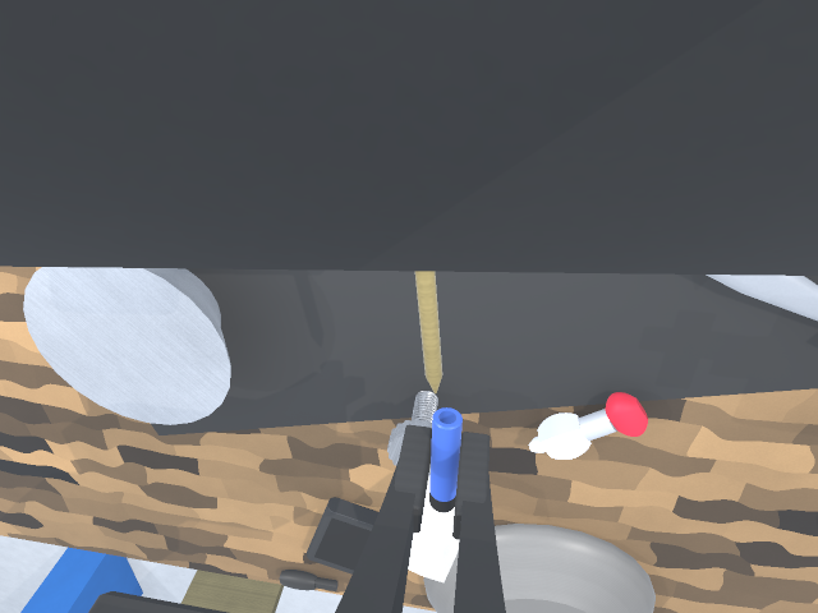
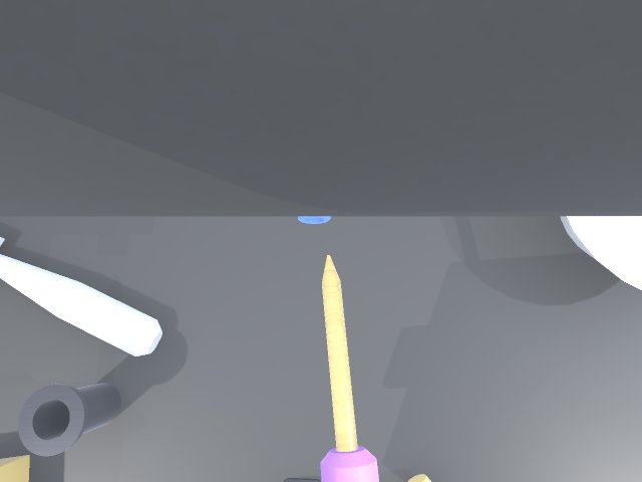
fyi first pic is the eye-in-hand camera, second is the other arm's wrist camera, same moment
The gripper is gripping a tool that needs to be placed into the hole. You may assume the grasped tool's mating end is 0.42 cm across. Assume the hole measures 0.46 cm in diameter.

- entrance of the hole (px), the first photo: (447, 417)
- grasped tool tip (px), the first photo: (435, 392)
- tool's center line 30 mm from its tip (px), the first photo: (426, 294)
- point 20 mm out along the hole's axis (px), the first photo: (451, 355)
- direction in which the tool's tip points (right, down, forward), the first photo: [0.10, 0.81, 0.58]
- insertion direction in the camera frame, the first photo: [0.01, 0.85, 0.53]
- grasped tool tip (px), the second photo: (328, 255)
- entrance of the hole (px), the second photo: (314, 220)
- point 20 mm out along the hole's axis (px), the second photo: (314, 307)
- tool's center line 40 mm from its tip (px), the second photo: (347, 451)
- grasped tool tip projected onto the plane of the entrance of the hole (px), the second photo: (328, 219)
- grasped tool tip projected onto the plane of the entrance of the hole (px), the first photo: (434, 417)
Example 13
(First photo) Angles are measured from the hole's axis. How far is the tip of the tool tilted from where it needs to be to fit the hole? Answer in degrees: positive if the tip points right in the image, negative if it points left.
+5°
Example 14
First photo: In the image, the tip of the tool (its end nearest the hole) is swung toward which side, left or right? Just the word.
right
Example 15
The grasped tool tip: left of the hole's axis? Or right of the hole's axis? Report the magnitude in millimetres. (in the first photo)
left, 3.3 mm
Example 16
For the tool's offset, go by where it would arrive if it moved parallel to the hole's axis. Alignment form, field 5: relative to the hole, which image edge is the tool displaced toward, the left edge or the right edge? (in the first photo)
Left edge
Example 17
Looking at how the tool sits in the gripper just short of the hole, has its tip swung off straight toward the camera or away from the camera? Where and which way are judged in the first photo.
Its tip has swung 4° away from the camera.
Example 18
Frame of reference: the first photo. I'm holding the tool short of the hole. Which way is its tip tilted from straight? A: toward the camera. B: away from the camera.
B
